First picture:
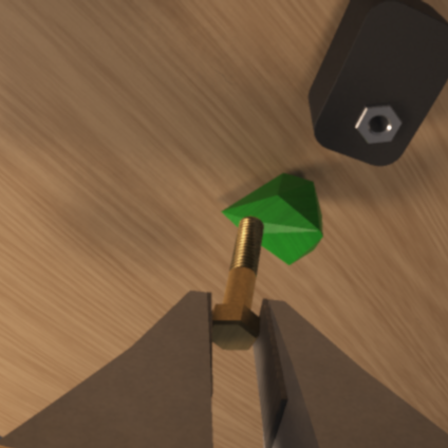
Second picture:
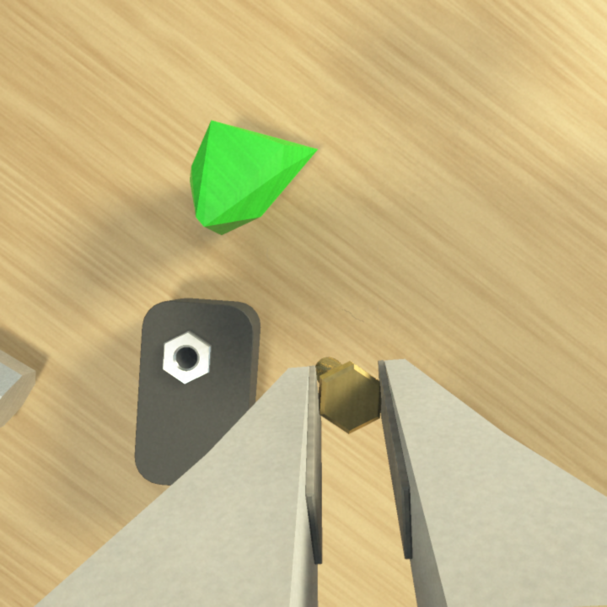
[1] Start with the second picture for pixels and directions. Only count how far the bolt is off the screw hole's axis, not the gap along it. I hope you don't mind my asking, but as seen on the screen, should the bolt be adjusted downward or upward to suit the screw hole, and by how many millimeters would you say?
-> Downward, 5.6 mm

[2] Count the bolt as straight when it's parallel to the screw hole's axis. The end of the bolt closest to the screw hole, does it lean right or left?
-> It leans left.

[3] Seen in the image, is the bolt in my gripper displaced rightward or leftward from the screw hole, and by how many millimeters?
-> Rightward, 41.9 mm
